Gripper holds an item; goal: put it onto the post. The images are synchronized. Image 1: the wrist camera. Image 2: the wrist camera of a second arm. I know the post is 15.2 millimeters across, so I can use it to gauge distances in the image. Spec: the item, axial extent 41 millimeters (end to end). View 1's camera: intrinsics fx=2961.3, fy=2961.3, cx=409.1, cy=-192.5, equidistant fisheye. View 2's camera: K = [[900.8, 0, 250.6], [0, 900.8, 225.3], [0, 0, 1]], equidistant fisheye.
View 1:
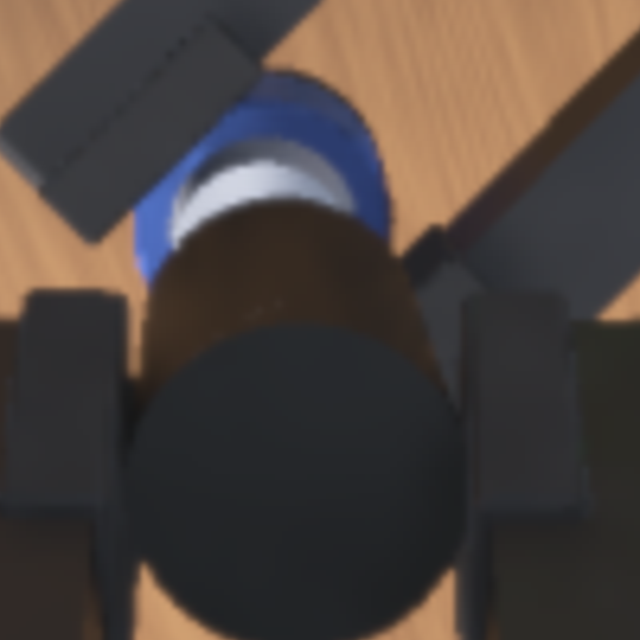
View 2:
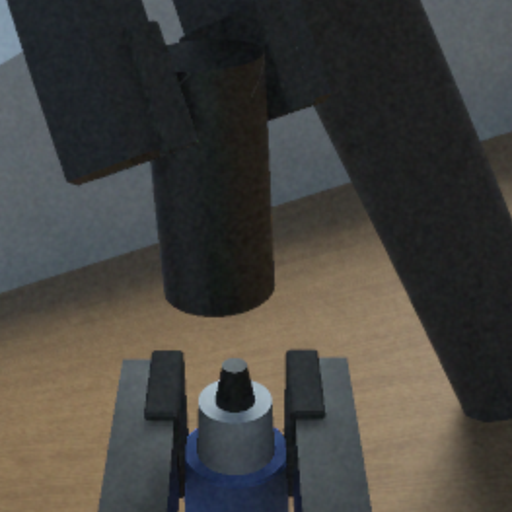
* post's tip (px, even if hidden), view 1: (262, 268)
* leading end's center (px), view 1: (281, 331)
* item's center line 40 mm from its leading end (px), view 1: (298, 485)
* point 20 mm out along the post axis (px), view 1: (260, 312)
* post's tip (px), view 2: (234, 365)
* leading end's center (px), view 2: (219, 289)
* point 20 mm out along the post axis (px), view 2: (233, 268)
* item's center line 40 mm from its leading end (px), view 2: (203, 63)
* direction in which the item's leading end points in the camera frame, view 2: [0.05, 0.90, 0.44]
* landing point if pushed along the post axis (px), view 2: (221, 363)
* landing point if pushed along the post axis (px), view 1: (281, 295)
